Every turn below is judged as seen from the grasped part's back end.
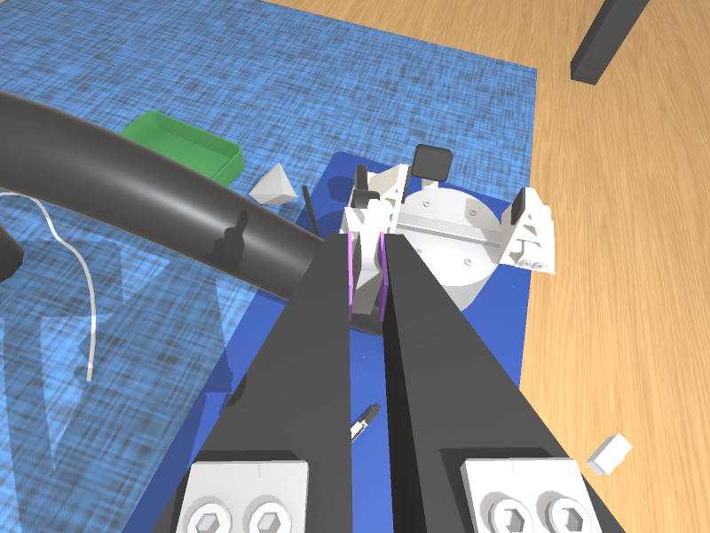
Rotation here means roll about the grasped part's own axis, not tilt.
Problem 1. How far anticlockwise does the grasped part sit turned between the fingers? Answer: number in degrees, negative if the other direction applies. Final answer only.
-8
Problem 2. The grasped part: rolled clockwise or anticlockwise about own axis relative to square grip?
Clockwise
